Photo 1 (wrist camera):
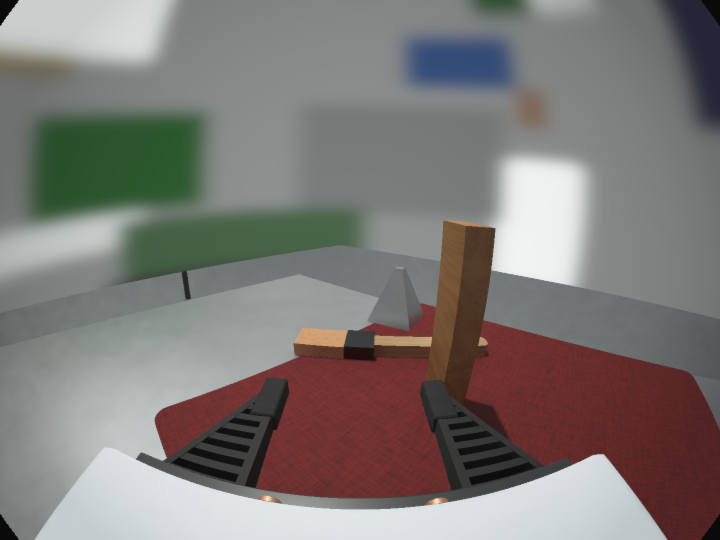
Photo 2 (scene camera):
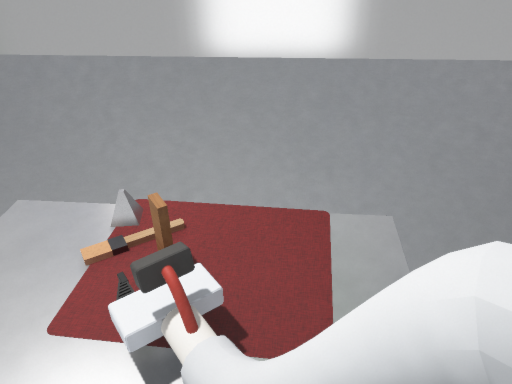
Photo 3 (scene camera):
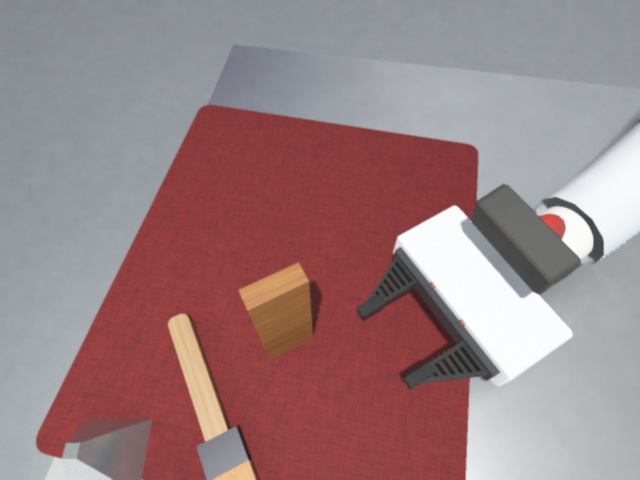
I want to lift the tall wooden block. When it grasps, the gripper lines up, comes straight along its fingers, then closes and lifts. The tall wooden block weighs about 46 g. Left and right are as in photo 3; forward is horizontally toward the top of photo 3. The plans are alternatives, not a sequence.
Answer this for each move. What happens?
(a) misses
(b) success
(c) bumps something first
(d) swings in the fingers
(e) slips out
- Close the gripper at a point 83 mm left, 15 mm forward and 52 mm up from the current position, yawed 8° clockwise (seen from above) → b
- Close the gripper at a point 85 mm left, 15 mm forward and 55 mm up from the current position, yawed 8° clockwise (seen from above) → b
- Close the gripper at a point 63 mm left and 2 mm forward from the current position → c
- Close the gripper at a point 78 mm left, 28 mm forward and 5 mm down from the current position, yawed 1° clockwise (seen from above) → b
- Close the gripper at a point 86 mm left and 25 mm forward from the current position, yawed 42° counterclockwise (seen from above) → c
